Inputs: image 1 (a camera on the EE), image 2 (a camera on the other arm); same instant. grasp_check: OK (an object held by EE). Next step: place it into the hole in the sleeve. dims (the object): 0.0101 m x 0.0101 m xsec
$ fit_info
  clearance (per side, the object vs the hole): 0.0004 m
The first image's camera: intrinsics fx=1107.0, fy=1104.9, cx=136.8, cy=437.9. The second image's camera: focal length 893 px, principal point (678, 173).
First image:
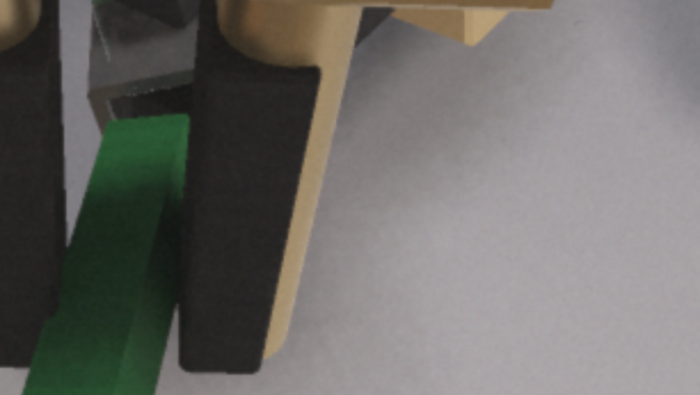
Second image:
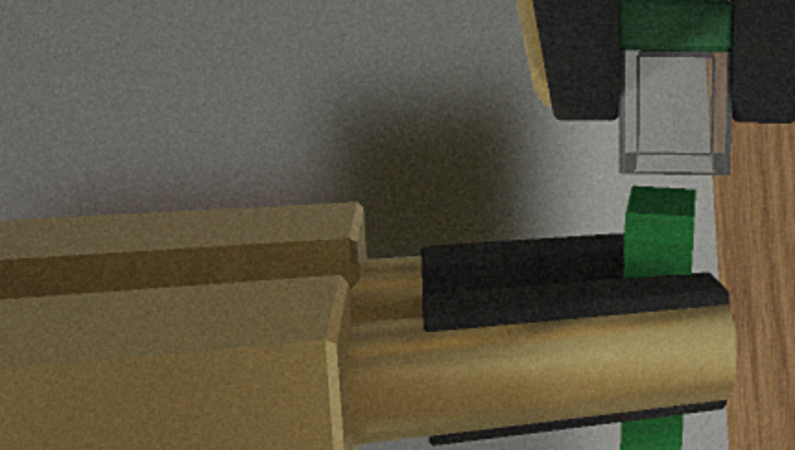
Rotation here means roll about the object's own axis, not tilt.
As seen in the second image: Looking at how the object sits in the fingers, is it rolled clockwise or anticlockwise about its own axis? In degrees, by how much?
clockwise, 18.5 deg
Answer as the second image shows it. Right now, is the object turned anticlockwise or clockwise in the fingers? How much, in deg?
clockwise, 18.5 deg
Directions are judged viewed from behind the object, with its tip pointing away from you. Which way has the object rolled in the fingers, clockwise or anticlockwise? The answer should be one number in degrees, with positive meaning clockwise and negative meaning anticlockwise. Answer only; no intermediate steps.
-18.5
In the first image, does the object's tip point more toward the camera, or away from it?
away
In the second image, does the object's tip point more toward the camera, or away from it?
toward
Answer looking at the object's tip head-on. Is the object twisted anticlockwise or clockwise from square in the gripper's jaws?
clockwise
